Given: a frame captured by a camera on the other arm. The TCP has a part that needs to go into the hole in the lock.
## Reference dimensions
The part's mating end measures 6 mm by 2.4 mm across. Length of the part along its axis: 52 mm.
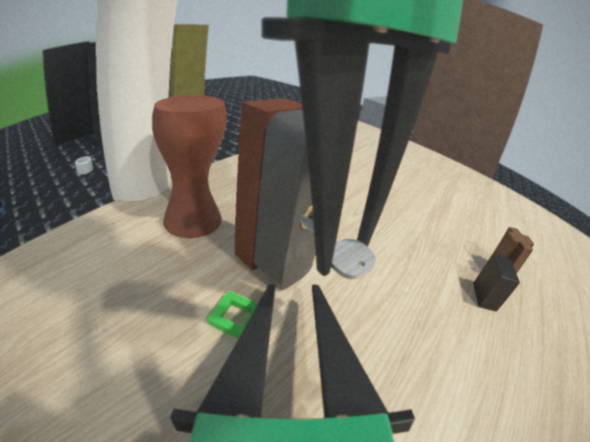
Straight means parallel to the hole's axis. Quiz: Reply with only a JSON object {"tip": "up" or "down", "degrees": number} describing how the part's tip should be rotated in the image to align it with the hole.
{"tip": "down", "degrees": 4}

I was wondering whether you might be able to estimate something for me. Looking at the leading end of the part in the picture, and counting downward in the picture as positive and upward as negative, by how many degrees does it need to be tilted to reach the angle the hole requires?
+4°

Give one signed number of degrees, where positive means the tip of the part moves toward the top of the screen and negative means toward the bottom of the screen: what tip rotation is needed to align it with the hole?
-4

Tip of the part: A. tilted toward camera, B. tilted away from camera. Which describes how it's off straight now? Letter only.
B

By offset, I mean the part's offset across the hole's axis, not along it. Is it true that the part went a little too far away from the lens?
No

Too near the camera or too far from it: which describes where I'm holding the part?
Too near the camera.

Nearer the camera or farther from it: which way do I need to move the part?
Farther from it.
